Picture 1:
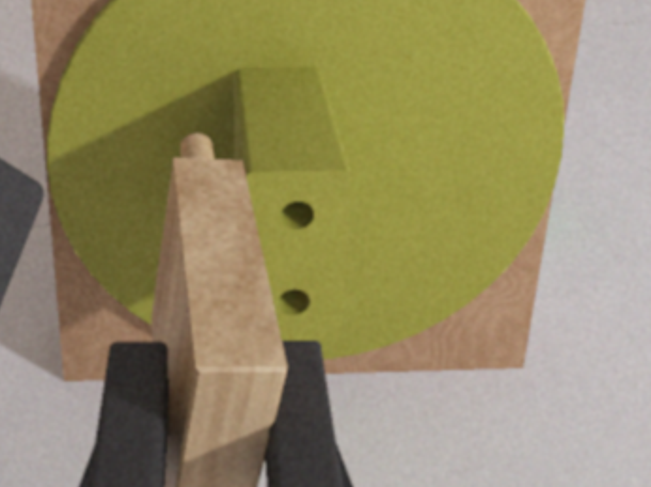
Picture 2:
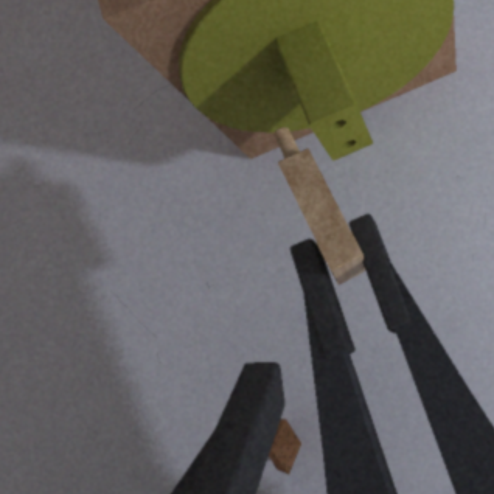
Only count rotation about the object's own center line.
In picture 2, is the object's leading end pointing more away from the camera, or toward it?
Away

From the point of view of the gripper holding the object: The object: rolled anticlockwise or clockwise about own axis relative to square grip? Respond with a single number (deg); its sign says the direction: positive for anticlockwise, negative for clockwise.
-7.9
